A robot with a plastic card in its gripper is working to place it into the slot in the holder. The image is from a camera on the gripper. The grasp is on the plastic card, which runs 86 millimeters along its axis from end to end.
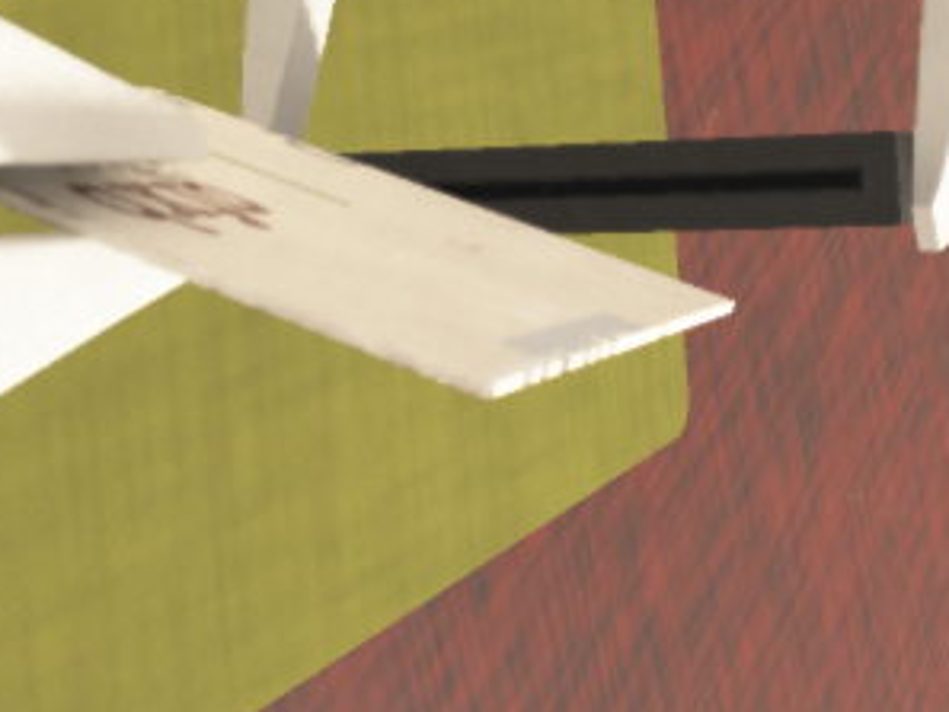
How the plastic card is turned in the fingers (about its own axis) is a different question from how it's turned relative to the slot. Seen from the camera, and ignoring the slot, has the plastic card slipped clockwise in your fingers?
Yes
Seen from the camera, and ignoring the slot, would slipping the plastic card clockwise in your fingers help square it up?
No
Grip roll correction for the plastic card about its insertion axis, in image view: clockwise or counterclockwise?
counterclockwise
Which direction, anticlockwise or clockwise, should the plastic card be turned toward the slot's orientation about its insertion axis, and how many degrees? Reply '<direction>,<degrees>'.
anticlockwise,21.9
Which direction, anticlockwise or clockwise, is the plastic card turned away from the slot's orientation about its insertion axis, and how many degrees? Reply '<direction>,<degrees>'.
clockwise,21.9
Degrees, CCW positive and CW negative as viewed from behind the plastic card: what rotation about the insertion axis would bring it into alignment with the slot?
21.9°
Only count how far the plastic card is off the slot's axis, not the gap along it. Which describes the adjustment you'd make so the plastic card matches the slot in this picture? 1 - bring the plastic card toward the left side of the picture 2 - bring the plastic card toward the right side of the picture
2
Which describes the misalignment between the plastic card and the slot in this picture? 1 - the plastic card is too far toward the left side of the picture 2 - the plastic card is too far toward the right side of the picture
1
